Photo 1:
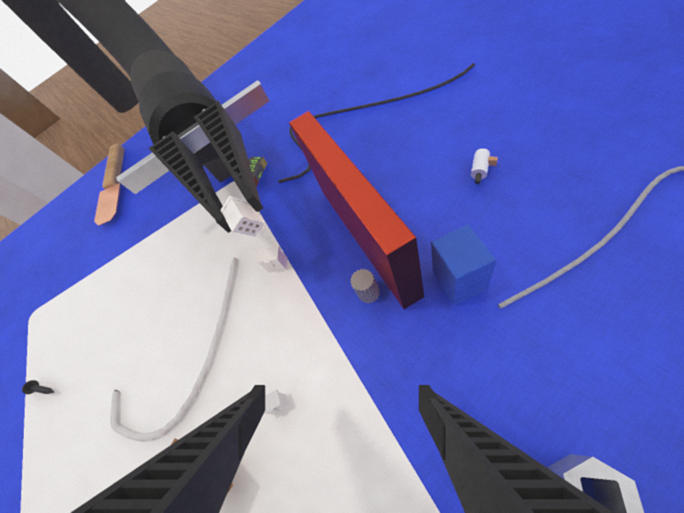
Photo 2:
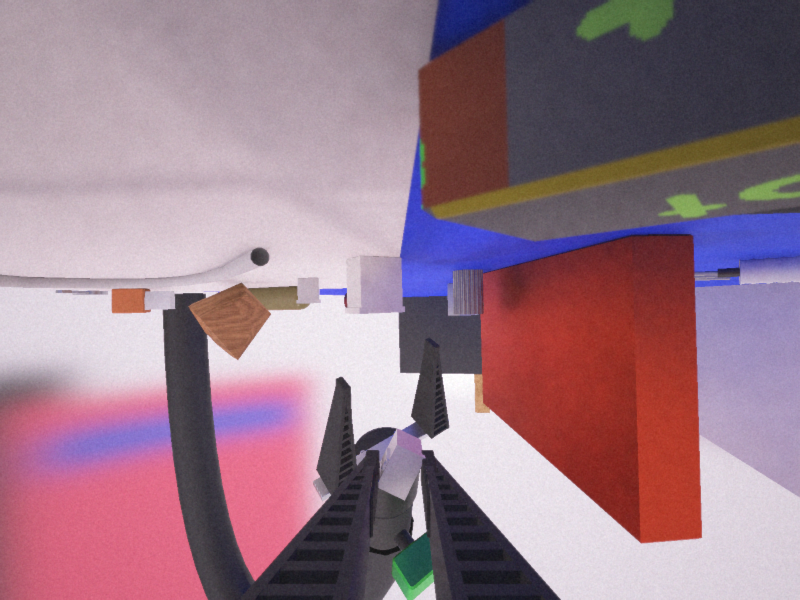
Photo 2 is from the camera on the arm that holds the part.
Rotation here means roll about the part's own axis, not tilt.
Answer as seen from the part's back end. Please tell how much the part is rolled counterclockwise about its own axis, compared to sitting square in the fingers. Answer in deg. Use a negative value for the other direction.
-26

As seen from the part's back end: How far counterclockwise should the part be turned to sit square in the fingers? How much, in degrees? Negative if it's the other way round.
26

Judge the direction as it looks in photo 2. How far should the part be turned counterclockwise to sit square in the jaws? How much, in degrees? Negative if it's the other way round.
26

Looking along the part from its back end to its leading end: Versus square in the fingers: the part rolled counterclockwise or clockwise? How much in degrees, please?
26° clockwise
